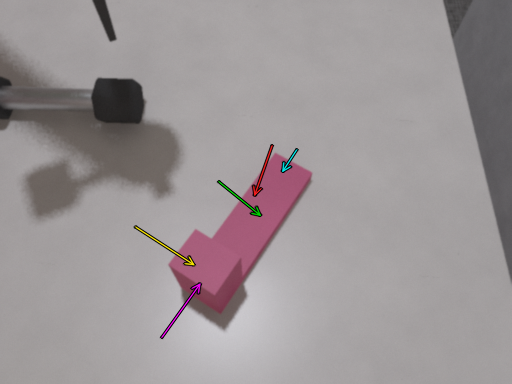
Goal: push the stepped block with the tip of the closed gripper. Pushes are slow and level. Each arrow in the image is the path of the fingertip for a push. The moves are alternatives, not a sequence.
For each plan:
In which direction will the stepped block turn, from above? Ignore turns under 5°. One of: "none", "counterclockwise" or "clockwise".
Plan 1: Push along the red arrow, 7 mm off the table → clockwise
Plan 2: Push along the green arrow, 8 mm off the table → clockwise
